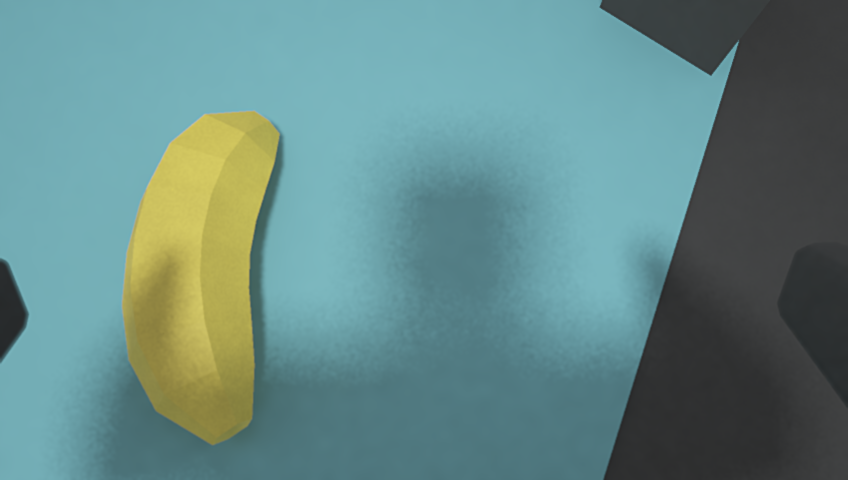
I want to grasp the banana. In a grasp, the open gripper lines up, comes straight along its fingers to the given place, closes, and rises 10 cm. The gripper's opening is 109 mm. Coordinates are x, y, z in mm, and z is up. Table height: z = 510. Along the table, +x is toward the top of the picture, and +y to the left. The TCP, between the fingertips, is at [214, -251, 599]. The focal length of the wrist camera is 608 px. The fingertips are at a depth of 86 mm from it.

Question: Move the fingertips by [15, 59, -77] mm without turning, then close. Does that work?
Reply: Yes

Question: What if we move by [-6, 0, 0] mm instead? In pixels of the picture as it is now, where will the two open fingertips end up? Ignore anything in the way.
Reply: [9, 329] and [794, 316]

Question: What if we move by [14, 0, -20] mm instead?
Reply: [104, 244] and [707, 237]

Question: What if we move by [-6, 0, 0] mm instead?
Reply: [8, 335] and [795, 322]

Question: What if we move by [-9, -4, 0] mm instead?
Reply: [34, 354] and [828, 341]
